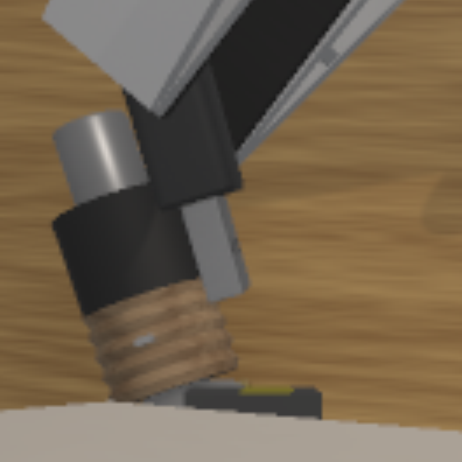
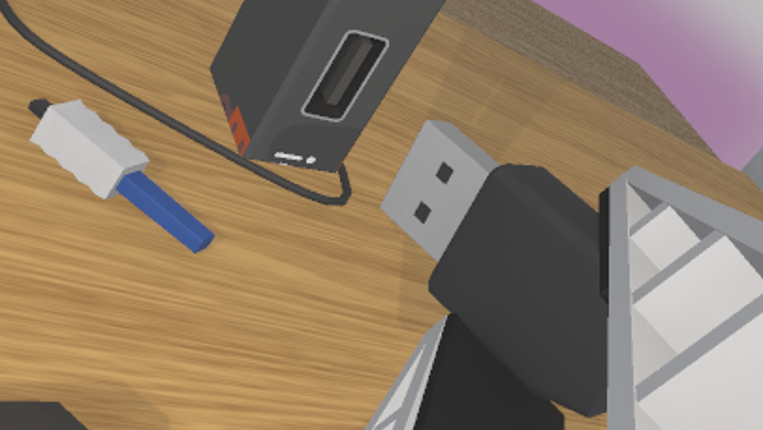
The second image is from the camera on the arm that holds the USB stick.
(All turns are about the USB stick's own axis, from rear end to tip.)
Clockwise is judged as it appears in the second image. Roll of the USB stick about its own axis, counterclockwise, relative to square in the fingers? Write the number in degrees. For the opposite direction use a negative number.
11

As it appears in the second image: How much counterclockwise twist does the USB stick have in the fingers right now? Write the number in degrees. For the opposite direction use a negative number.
11

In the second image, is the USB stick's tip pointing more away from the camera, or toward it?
Away
